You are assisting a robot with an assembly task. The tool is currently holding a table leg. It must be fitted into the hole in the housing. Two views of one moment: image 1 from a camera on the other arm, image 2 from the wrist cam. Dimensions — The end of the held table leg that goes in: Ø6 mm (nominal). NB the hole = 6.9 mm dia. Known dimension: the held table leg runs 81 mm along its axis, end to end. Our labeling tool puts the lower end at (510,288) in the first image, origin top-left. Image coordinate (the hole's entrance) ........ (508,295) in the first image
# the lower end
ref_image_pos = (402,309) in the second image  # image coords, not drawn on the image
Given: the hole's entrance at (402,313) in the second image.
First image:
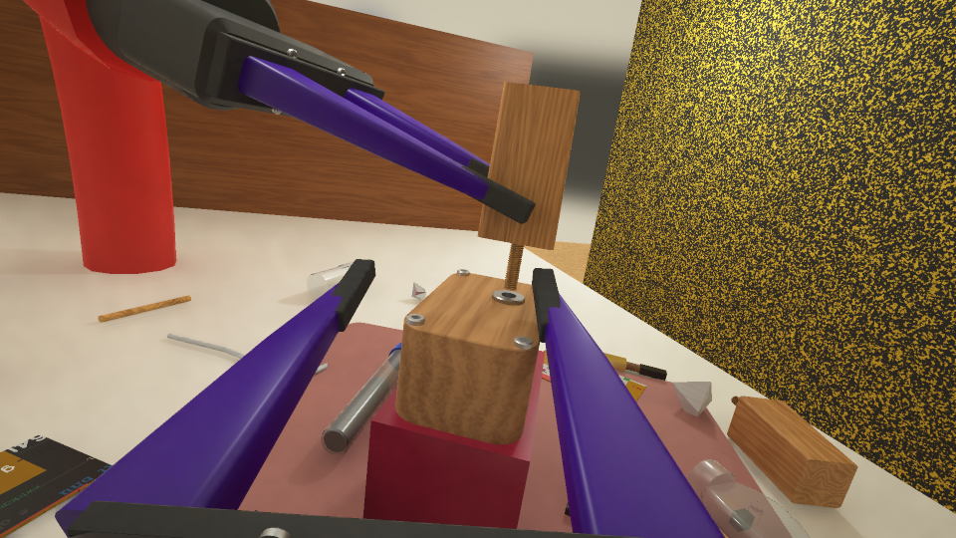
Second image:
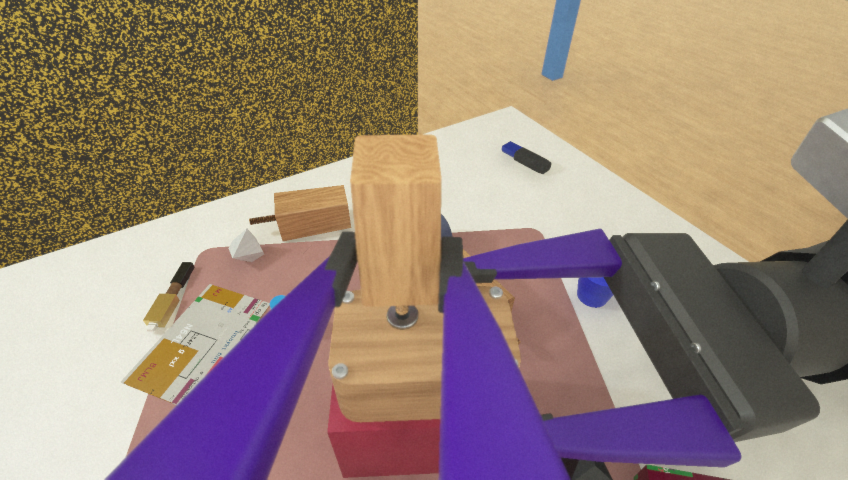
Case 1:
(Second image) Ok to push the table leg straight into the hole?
Yes. It's lined up and straight, so guide it straight in.
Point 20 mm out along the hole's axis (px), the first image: (516,251)
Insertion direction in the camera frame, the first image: [-0.14, 0.96, 0.26]
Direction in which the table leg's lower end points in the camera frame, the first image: [-0.14, 0.96, 0.26]
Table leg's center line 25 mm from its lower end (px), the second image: (400,272)
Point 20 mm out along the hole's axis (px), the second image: (401,285)
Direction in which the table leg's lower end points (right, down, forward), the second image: [-0.02, 0.72, 0.70]
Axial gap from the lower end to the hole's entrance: 3.1 mm
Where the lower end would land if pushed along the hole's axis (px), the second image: (402,313)
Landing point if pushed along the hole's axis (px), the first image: (509,295)
